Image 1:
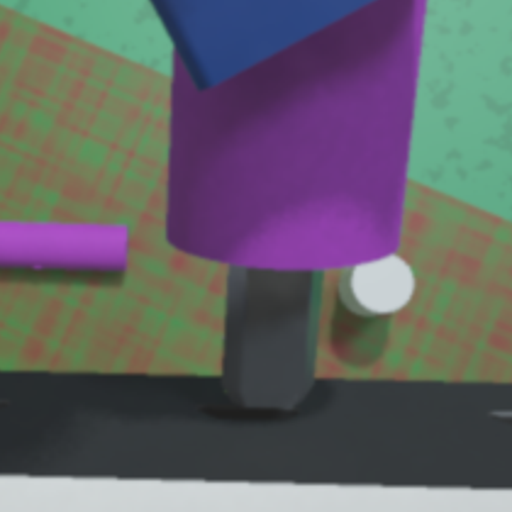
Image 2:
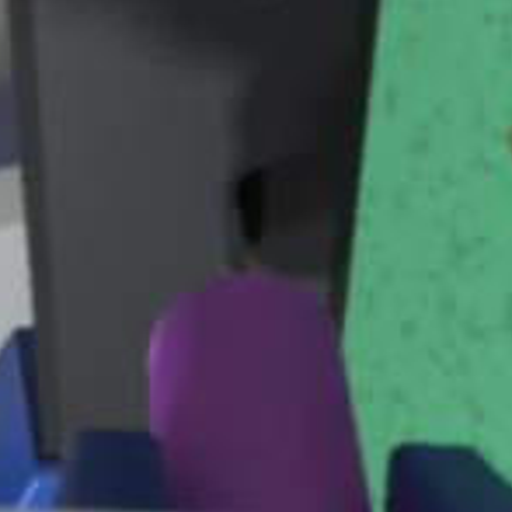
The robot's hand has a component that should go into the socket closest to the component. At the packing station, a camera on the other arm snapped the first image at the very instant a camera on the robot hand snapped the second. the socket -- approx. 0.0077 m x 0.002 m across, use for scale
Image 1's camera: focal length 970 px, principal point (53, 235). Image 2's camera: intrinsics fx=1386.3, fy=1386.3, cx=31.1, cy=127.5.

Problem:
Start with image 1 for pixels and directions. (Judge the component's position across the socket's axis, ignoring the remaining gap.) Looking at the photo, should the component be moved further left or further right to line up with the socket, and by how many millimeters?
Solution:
Further left, 1.3 mm
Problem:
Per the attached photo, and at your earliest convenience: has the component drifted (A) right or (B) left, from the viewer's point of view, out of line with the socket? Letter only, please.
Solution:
A
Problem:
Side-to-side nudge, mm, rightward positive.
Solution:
-1.3 mm
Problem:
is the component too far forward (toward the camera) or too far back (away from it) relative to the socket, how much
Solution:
too far forward, 1.3 mm
